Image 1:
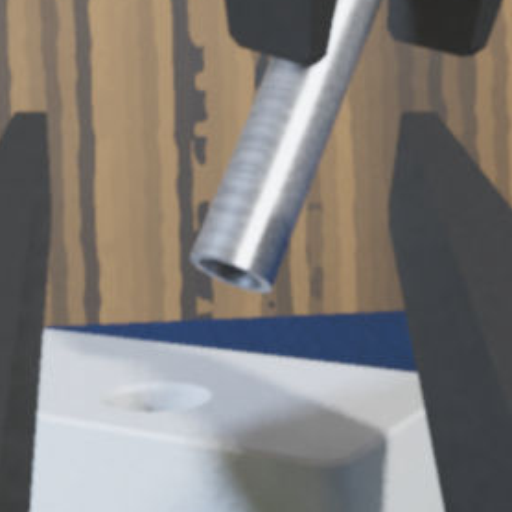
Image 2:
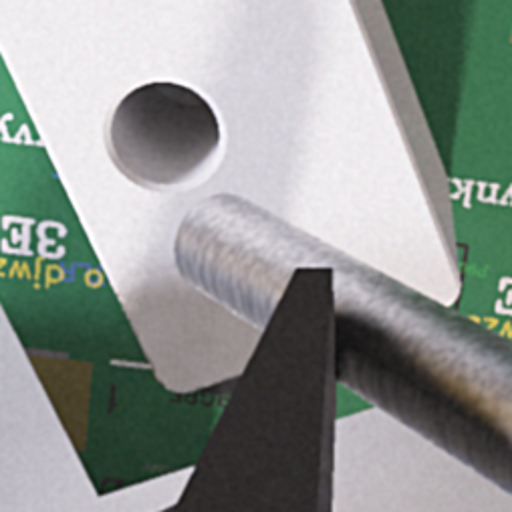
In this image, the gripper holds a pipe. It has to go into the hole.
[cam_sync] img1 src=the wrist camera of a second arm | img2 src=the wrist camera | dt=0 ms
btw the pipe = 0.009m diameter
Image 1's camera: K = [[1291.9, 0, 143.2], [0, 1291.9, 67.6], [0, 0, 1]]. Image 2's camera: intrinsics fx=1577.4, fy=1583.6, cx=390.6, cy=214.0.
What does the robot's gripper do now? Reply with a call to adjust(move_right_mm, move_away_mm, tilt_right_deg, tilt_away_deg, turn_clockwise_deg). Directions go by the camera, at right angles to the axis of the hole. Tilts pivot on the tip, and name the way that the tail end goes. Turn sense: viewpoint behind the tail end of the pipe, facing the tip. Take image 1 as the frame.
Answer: adjust(-8.2, 0.6, -24, -24, 0)
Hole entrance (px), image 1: (155, 396)
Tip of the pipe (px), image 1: (230, 273)
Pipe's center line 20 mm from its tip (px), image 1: (296, 106)
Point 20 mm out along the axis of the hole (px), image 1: (148, 204)
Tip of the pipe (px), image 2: (219, 242)
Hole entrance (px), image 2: (164, 135)
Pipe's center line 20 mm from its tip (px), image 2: (339, 313)
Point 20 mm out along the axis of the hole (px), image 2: (134, 217)
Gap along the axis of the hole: 12.7 mm
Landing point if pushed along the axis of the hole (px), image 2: (231, 189)
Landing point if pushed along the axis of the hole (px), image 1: (234, 396)
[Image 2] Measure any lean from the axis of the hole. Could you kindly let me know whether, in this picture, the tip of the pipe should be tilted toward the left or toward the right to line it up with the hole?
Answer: The tip should be tilted toward the right.
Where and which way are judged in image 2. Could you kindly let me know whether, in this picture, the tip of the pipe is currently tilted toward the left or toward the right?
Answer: The tip is tilted toward the left.
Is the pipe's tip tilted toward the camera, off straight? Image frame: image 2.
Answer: No.
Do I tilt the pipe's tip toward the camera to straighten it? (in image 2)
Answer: Yes.
